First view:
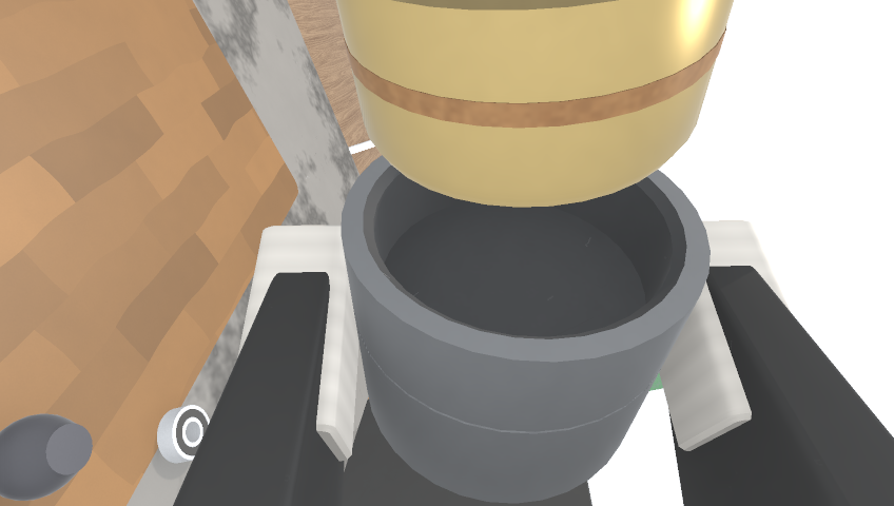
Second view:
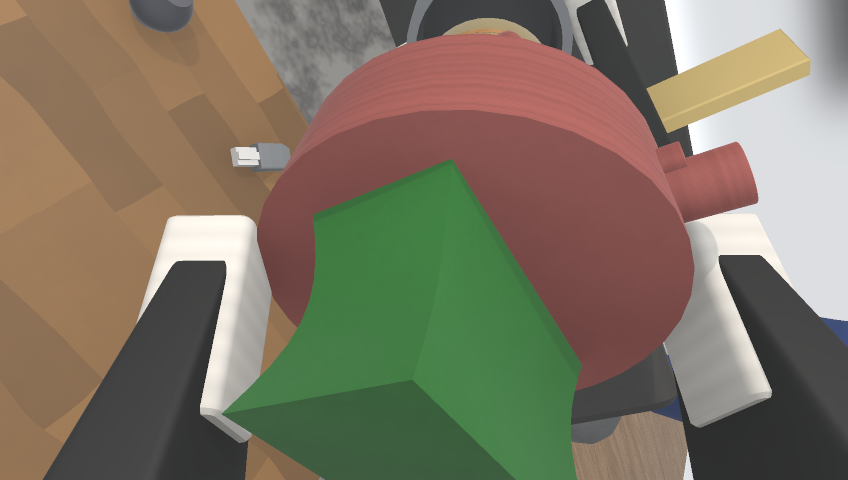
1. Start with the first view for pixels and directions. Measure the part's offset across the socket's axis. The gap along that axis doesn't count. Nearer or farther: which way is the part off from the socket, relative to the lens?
Nearer
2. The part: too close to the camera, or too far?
Too close
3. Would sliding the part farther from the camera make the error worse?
No
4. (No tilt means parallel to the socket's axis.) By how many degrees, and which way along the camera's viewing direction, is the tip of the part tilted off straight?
3° away from the camera
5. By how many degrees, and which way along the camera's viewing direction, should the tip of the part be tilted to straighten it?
3° toward the camera
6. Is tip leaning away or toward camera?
away
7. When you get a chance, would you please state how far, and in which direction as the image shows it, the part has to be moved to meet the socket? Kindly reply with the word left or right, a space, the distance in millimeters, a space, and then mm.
right 1.1 mm
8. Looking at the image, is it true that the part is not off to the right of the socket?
Yes
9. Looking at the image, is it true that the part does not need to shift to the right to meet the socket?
No
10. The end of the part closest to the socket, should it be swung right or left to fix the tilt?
It should be swung left.
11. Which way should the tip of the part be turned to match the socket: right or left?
Left
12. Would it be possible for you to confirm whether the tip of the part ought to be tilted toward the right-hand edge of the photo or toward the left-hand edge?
It ought to be tilted toward the left-hand edge.
